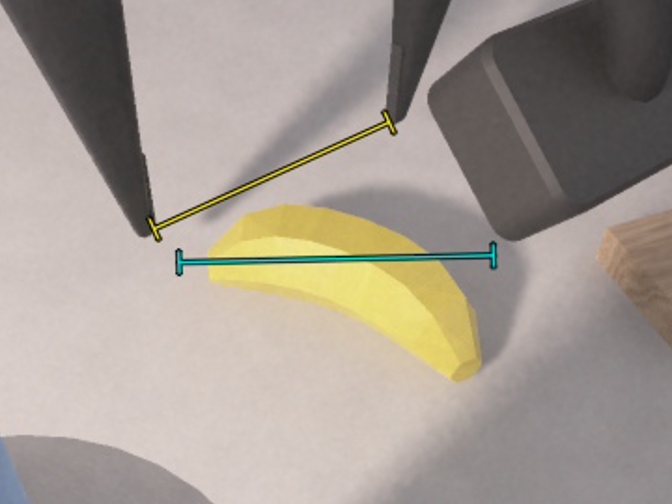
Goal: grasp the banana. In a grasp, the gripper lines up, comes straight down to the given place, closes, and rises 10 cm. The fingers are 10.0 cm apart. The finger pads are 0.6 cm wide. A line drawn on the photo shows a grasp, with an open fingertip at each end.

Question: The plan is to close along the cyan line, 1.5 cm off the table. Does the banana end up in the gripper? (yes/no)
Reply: no
